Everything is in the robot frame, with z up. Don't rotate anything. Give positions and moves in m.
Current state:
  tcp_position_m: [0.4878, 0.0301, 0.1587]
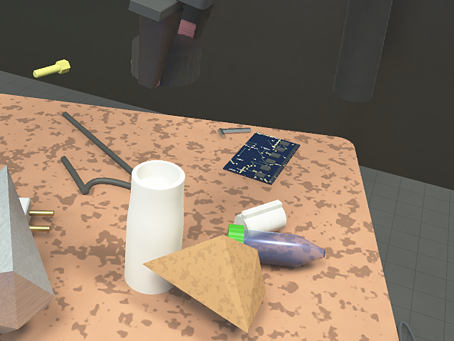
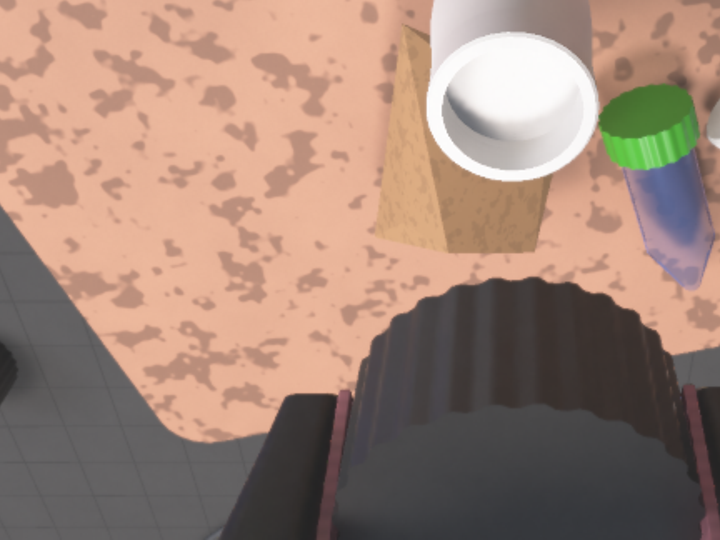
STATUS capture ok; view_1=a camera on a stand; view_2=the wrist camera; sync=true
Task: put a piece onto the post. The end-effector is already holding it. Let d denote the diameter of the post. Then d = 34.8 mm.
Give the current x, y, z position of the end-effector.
[0.4878, 0.0301, 0.1587]
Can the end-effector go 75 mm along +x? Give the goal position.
[0.5628, 0.0301, 0.1587]
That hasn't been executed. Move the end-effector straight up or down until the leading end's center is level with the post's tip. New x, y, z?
[0.4878, 0.0301, 0.0867]
